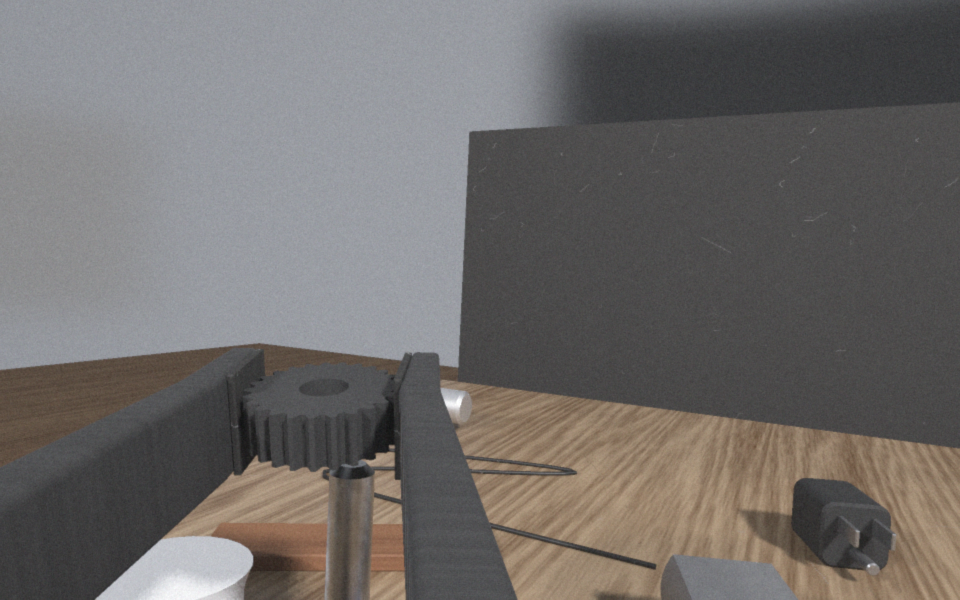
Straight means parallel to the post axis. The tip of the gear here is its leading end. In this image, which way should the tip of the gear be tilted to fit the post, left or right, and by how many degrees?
Left, 4 degrees
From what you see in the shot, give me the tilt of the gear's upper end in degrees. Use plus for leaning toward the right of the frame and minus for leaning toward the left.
-4°
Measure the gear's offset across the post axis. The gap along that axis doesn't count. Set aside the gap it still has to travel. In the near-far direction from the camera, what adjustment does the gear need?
Move it farther from the camera.
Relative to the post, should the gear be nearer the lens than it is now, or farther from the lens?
Farther
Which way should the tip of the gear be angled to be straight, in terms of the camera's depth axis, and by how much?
Toward the camera, 10°
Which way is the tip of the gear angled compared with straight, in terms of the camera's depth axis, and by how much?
Away from the camera, 10°
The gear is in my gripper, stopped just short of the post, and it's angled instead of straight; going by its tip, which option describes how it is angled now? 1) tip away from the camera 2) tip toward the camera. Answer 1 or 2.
1
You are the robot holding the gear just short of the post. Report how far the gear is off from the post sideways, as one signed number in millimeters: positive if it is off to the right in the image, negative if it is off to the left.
-6.0 mm
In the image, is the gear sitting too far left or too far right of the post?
Left
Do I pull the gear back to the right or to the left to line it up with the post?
right
